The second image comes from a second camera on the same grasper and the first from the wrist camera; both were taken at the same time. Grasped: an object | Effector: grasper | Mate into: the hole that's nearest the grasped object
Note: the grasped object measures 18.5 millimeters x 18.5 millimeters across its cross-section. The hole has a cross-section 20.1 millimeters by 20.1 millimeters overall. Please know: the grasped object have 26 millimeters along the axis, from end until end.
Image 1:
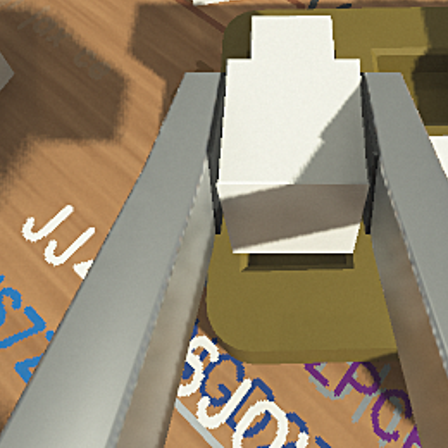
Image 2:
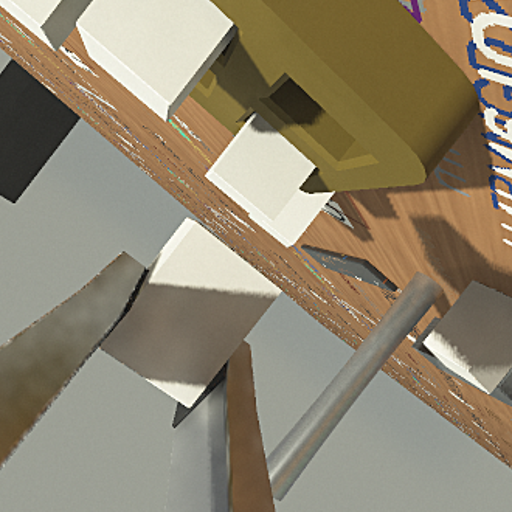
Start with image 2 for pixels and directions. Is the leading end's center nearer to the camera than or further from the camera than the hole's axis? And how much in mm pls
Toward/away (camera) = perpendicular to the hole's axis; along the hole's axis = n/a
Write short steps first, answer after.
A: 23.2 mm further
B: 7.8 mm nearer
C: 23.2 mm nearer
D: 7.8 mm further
Image 2: leading end at (232, 250), hole at (314, 128)
Image 1: leading end at (292, 196), hole at (295, 214)
Let g be the gap along the axis, d the offset away from image 2's camera, and s the offset to the right in image 2
s ≈ 2.0 mm
In image 2 it looks 25.3 mm out along the axis: 0.96 g + 0.29 d = 25.3
In image 1 it looks 2.8 mm out along the axis: 0.36 g + 0.92 d - 0.18 s = 2.8
Solving: g = 28.7 mm, d = -7.8 mm
So: B
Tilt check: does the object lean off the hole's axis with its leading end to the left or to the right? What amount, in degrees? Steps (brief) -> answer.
Leading end at (232, 250)
20 mm back along its center line: (164, 337)
If it were straight, that would be at (164, 337)
The difference has a component of 0.0 px to the right
At about 5.52 px/mm, that's 0.0 / 5.52 = 0.0 mm
Its rear end leans asin(0.0 / 20) = 0° that way
So: 0°
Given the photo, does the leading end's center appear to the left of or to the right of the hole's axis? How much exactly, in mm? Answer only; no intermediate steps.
2.0 mm right
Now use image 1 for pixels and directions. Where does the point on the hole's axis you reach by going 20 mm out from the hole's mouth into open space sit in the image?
(295, 173)
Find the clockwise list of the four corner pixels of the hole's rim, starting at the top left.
(249, 171), (339, 169), (346, 262), (246, 264)
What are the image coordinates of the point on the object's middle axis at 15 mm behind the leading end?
(292, 154)
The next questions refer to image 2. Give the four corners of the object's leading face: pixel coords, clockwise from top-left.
(187, 216), (197, 220), (283, 289), (259, 274)
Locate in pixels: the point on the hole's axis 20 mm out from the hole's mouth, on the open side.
(251, 209)
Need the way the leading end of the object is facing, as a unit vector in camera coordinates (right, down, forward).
[0.62, -0.79, -0.02]
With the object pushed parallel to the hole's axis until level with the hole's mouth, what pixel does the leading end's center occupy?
(330, 124)
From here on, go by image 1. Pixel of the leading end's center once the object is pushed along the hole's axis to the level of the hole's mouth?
(292, 253)
